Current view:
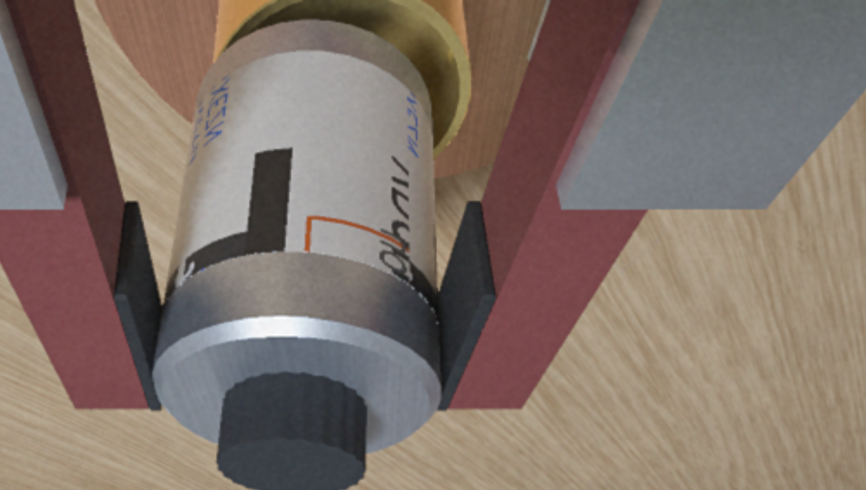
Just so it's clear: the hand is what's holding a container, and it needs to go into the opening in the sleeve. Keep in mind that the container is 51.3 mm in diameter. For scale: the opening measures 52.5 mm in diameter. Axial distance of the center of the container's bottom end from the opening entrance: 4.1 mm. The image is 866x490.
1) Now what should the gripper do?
Tilt the container's back end 2° right, pivoting on its leading end. Move the container 5.8 mm right. Then slide it straight in.
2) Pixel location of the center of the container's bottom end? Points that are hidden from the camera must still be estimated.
(312, 120)
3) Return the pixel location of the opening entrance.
(339, 105)
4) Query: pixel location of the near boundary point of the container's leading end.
(311, 22)
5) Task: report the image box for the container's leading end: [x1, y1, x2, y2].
[206, 23, 421, 195]
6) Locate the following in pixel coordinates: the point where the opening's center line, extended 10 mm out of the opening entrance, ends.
(339, 138)
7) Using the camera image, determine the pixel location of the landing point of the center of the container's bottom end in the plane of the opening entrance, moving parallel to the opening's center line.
(312, 107)
